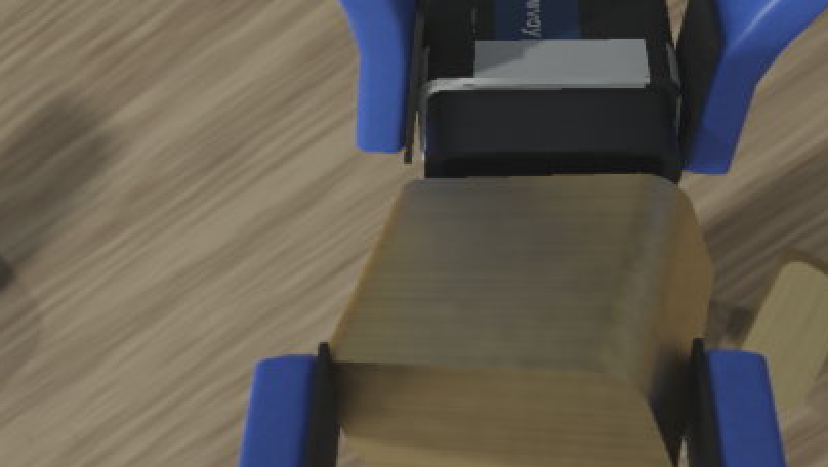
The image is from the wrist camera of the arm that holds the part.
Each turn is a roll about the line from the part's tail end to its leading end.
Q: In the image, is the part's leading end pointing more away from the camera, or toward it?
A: Away
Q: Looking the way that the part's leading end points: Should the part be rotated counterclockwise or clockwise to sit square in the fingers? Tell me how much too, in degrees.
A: Clockwise, 18 degrees
